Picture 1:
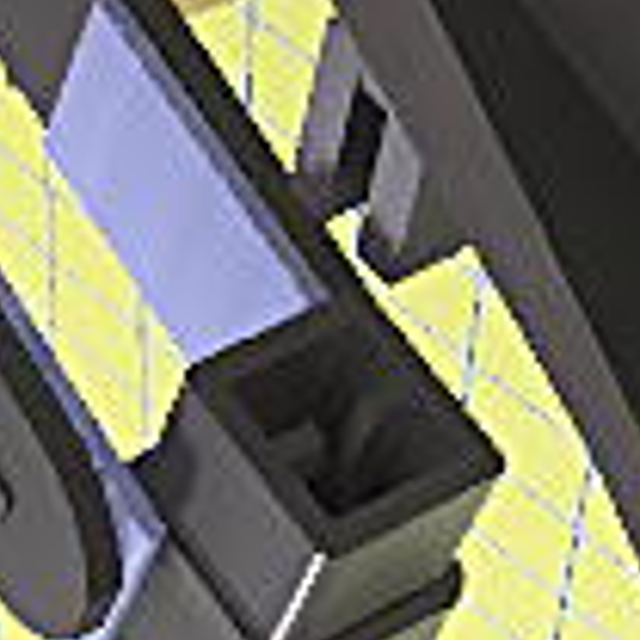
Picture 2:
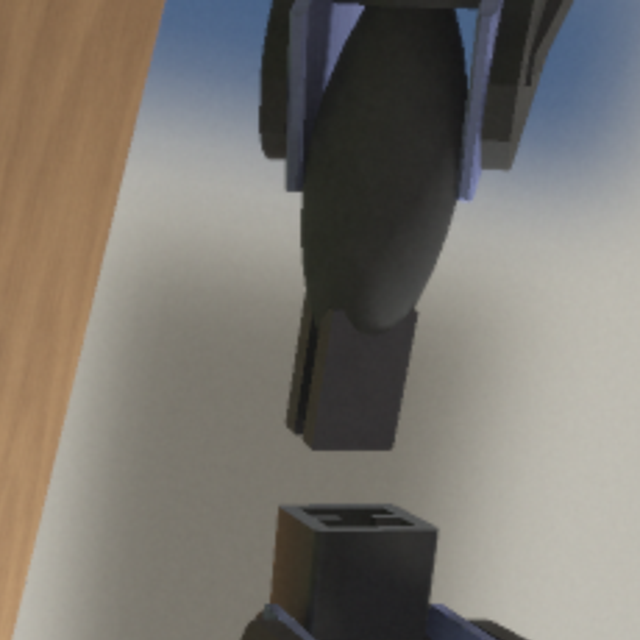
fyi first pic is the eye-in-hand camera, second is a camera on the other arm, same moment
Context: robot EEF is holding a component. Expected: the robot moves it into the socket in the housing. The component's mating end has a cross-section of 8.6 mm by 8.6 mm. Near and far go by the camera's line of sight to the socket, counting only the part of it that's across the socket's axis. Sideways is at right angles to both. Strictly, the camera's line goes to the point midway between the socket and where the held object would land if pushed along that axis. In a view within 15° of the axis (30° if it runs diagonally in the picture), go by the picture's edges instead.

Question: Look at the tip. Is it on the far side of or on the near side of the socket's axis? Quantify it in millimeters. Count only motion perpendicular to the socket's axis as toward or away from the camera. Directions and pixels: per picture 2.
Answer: Near side, 7 mm
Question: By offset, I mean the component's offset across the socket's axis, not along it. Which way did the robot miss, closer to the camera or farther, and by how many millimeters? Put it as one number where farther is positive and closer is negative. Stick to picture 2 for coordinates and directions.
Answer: -7 mm
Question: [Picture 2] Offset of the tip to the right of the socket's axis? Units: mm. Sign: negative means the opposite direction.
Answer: -3
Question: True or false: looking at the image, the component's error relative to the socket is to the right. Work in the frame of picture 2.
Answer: False
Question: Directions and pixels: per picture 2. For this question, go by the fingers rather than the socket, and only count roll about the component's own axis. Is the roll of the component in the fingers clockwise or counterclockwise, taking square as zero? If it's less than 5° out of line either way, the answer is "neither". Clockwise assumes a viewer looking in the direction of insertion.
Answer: Counterclockwise
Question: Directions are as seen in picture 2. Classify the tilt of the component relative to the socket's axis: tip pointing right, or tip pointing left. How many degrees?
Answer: Left, 4°
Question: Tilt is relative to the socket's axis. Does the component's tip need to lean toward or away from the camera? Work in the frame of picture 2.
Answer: It needs to lean toward the camera.
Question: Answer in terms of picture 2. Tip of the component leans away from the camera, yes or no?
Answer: Yes
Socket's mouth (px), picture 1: [344, 418]
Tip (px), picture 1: [395, 211]
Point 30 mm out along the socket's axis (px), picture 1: [498, 114]
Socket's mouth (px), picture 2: [356, 516]
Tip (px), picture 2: [337, 439]
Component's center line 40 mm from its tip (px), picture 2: [407, 23]
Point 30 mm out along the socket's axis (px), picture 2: [386, 236]
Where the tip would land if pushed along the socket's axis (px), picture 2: [328, 529]
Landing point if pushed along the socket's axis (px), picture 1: [350, 303]
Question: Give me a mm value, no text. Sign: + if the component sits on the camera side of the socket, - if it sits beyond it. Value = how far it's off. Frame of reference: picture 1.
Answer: -8
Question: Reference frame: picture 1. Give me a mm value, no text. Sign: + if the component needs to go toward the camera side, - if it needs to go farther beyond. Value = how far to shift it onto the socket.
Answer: 8
